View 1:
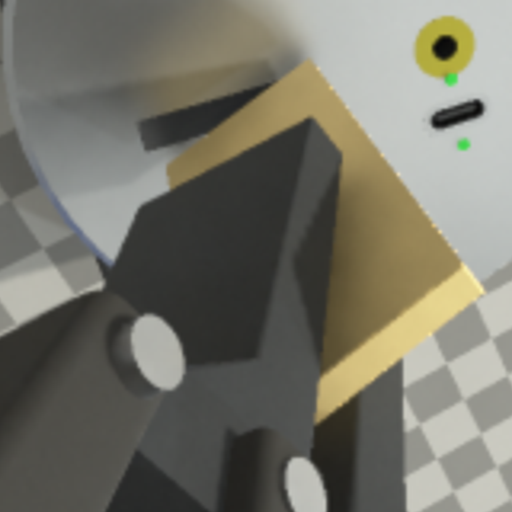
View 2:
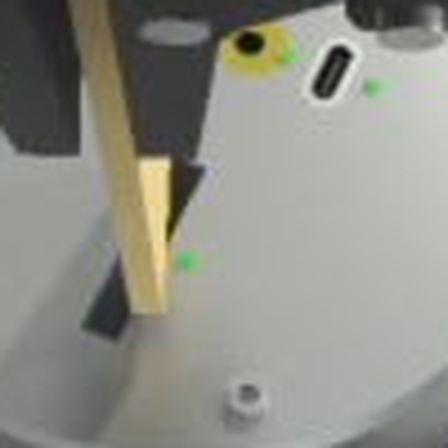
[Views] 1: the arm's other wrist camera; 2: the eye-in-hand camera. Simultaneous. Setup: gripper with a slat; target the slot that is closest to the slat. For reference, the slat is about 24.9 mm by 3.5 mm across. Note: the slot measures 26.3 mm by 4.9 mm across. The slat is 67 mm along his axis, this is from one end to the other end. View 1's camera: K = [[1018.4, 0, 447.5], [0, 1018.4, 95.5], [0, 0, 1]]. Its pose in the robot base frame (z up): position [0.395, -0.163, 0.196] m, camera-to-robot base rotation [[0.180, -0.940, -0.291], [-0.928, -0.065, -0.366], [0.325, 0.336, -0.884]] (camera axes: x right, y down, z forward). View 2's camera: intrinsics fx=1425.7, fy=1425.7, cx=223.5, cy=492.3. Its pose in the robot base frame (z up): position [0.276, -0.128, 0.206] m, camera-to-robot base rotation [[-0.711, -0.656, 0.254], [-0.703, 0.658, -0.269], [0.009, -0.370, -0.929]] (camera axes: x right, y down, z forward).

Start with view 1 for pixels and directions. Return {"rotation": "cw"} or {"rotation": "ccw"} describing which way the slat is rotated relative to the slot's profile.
{"rotation": "ccw"}
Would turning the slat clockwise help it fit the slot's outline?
Yes.
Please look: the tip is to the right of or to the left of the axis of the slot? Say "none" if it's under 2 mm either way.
none
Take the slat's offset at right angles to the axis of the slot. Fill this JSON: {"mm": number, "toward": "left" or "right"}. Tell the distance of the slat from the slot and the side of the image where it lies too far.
{"mm": 1, "toward": "right"}
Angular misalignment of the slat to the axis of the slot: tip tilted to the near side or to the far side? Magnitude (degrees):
3 degrees to the far side
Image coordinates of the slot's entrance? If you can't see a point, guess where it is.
[232, 110]
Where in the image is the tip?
[245, 120]
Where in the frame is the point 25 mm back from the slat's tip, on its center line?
[273, 185]
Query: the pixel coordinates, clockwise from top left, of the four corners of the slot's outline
[135, 122], [316, 69], [323, 99], [145, 152]
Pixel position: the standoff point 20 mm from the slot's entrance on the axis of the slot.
[254, 165]
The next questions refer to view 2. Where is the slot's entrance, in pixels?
[144, 246]
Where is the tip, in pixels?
[151, 222]
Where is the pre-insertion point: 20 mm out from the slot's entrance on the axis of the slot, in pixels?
[136, 147]
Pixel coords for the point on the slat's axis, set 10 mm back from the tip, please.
[144, 172]
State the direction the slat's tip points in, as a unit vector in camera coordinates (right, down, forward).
[0.04, 0.39, 0.92]
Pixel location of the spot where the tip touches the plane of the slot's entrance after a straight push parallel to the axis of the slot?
[153, 239]
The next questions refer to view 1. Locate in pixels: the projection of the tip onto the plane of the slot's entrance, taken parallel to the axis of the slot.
[241, 111]
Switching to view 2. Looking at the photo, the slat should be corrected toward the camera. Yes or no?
Yes
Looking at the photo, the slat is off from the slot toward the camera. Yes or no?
No
